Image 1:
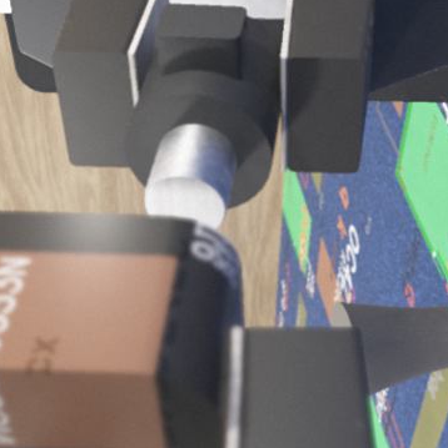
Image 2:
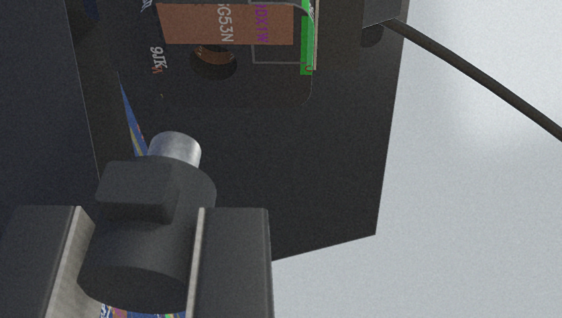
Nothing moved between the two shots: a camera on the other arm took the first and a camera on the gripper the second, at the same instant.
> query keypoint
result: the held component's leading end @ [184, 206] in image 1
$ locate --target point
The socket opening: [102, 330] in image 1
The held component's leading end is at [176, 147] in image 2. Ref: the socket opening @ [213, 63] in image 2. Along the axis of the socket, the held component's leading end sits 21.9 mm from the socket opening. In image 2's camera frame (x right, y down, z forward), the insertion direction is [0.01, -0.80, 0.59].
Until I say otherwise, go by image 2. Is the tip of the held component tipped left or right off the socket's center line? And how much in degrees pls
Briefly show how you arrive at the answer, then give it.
Tip at [176, 147]
20 mm back along its center line: [152, 236]
If it were straight, that would be at [158, 238]
The difference has a component of 6.4 px left
At about 6.01 px/mm, that's 6.4 / 6.01 = 1.1 mm
Its rear end leans asin(1.1 / 20) = 3° that way, so its tip points right
Answer: 3° right
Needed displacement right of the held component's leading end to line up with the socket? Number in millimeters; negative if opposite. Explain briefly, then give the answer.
Tip at [176, 147], socket at [213, 63]
Gap along the axis ≈ 21.9 mm
Pushed straight in, it lands at [191, 70]
Its miss has a component of 20.3 px left
Scale that way ≈ 4.62 px/mm
Offset = 20.3 / 4.62 = 4.4 mm
Answer: +4.4
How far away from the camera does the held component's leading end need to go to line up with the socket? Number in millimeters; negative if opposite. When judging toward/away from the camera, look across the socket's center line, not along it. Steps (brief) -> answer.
Image 2: tip at [176, 147], socket at [213, 63]
Image 1: tip at [184, 206], socket at [102, 330]
Let g be the gap along the axis, d the offset away from image 2's camera, and s the offset to the right in image 2
s ≈ -4.4 mm
In image 2 it looks 17.3 mm out along the axis: 0.68 g + 0.73 d + 0.02 s = 17.3
In image 1 it looks 16.3 mm out along the axis: 0.76 g - 0.55 d - 0.35 s = 16.3
Solving: g = 21.9 mm, d = 3.4 mm
Answer: -3.4
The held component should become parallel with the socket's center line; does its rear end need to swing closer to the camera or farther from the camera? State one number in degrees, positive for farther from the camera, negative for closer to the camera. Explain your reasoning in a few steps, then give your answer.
Tip at [176, 147]
20 mm back along its center line: [152, 236]
If it were straight, that would be at [158, 238]
The difference has a component of 1.0 px closer to the camera
At about 2.63 px/mm, that's 1.0 / 2.63 = 0.4 mm
Its rear end leans asin(0.4 / 20) = 1° that way, so its tip points farther from the camera
Answer: +1
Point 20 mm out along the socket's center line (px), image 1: [136, 202]
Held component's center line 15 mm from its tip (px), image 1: [204, 130]
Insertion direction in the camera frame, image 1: [-0.03, 0.66, -0.75]
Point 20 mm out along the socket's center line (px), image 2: [202, 133]
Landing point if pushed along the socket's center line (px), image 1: [156, 346]
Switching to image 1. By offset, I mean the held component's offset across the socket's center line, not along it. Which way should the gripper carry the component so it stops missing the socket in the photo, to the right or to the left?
It should carry it to the left.
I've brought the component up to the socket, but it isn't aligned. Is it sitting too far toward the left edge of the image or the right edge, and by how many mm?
The right edge, 5.5 mm
